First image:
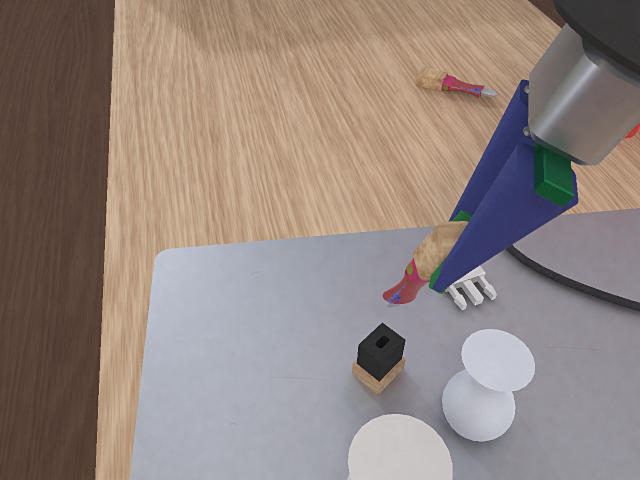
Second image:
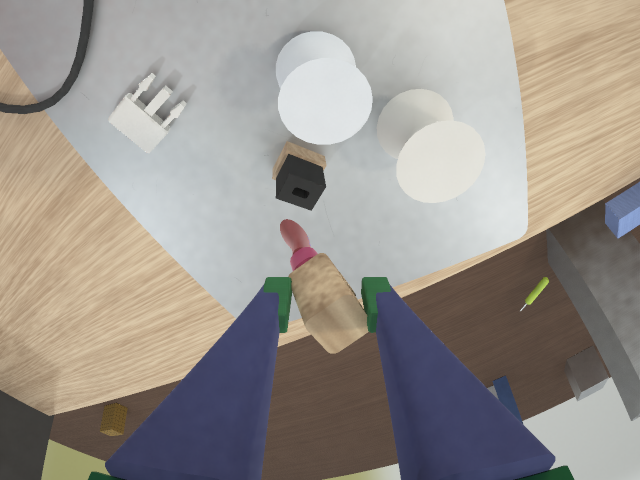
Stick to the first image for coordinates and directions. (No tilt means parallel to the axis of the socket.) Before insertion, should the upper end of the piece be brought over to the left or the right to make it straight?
left

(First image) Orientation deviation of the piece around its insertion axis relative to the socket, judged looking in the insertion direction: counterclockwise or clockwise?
clockwise

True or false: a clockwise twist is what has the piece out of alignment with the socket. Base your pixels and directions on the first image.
True

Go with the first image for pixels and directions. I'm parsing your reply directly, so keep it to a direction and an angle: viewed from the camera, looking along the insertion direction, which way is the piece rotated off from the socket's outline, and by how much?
clockwise 33.4°

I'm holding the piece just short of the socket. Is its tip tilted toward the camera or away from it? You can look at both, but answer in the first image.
Away from the camera.

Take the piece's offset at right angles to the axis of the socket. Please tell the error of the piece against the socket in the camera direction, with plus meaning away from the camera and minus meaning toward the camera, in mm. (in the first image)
+7 mm

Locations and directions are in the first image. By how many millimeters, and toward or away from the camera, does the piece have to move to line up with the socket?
7 mm toward the camera.

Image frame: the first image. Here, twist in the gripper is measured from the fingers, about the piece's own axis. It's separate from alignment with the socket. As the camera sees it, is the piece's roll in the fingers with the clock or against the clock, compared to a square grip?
against the clock

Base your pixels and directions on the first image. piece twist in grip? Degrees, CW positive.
-32.6°

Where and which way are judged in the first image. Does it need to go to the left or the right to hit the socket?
left

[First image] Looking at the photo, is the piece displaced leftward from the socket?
No
